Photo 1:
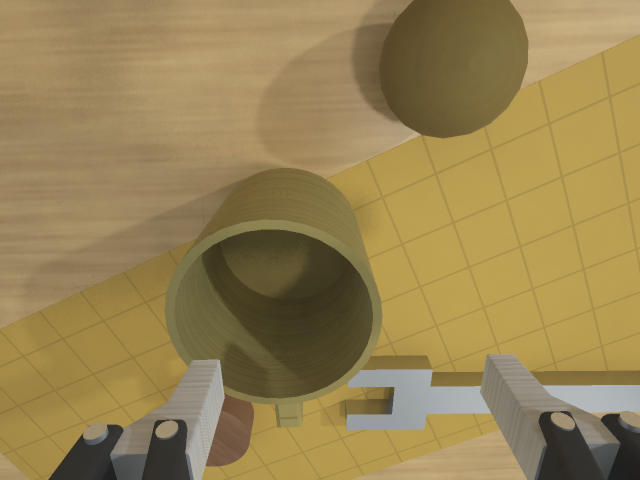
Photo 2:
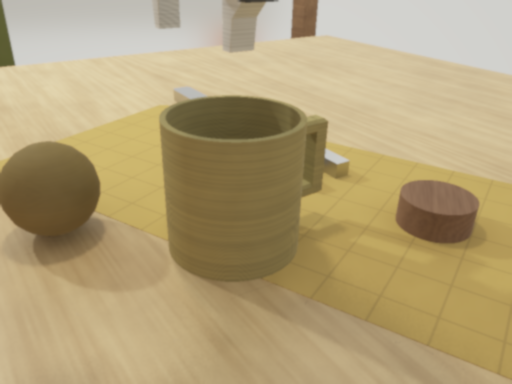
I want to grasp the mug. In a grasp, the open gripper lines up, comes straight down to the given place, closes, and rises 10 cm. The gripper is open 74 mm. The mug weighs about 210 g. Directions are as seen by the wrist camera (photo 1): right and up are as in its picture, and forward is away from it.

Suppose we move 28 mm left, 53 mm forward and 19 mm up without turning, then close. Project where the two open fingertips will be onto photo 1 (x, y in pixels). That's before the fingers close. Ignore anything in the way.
(186, 289) and (364, 286)

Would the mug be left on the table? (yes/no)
yes
